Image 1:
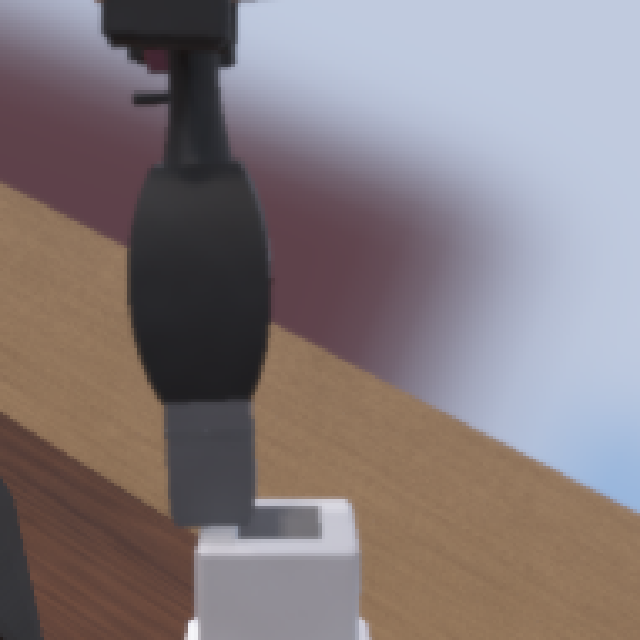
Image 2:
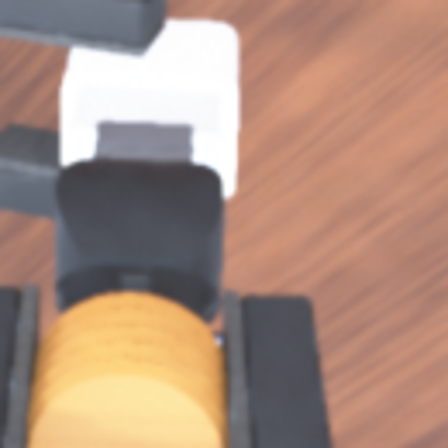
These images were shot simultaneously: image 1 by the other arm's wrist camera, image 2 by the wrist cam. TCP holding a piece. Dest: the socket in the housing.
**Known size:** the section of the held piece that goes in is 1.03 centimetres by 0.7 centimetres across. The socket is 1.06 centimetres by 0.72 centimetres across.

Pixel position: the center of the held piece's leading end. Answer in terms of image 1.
(215, 514)

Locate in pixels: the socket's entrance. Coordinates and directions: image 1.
(278, 521)

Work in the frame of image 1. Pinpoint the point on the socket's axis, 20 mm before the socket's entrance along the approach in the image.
(278, 286)

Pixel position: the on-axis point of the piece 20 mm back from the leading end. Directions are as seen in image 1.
(203, 278)

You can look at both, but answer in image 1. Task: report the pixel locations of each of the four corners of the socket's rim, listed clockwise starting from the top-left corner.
(236, 505), (319, 505), (322, 539), (233, 539)

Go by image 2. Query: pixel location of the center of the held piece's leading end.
(145, 146)

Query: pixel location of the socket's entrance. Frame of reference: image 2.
(143, 187)

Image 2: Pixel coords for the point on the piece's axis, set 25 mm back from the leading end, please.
(137, 266)

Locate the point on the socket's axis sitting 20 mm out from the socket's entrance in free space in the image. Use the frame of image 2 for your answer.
(131, 292)

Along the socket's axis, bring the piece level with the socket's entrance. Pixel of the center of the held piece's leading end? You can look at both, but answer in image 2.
(145, 143)

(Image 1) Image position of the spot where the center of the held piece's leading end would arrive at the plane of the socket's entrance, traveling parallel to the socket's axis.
(215, 521)

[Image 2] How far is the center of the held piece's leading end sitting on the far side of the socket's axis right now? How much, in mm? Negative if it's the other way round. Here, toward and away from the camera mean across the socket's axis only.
-5.3

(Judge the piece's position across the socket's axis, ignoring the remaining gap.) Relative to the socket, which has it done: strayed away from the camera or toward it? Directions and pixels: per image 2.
toward

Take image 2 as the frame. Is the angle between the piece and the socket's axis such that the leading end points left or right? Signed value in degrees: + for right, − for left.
-1.3

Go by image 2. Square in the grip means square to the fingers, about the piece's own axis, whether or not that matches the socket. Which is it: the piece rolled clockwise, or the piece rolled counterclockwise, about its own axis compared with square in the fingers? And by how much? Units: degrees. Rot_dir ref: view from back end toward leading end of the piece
0.2° clockwise

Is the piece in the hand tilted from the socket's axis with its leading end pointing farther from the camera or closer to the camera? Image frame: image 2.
Farther

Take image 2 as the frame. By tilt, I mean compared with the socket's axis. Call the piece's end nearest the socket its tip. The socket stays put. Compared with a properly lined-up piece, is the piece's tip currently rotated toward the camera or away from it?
The tip is rotated 2.7° away from the camera.
